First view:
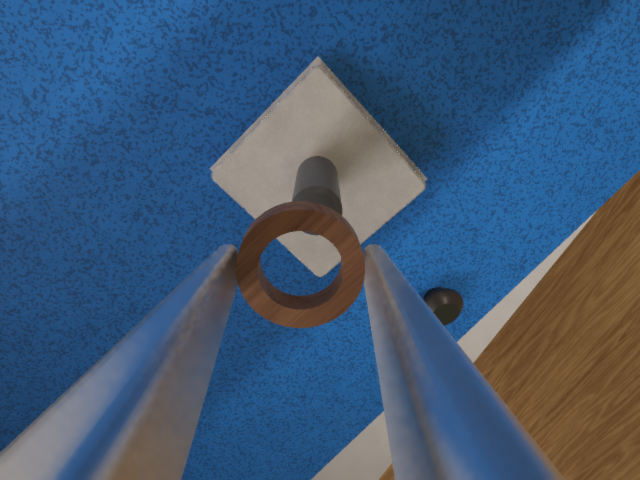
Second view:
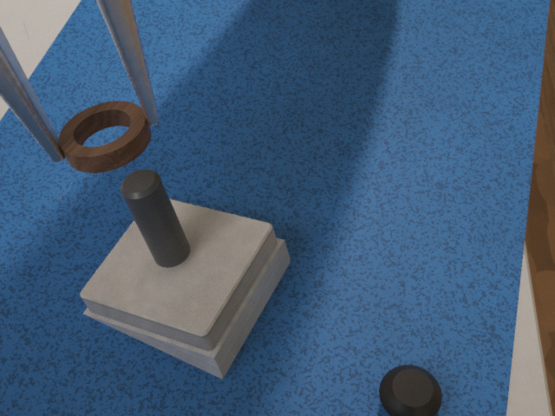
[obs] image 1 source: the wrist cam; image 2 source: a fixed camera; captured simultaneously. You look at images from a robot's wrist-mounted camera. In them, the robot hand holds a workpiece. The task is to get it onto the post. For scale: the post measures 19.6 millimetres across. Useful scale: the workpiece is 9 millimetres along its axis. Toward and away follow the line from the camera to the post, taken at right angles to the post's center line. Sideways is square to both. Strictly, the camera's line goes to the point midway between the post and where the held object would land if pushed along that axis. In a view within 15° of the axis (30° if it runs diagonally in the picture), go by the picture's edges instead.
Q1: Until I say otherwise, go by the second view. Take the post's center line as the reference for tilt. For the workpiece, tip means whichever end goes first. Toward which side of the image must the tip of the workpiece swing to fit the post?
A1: Right
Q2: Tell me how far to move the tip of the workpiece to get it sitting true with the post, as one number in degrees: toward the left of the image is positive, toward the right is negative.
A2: -2.2°
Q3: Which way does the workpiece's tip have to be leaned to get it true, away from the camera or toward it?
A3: Away
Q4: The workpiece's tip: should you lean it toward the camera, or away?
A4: away
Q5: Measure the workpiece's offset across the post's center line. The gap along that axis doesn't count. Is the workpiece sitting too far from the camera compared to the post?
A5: No
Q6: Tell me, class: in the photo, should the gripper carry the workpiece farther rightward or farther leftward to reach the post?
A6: It should carry it farther rightward.
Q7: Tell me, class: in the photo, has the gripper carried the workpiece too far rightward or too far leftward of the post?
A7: It has carried it too far leftward.
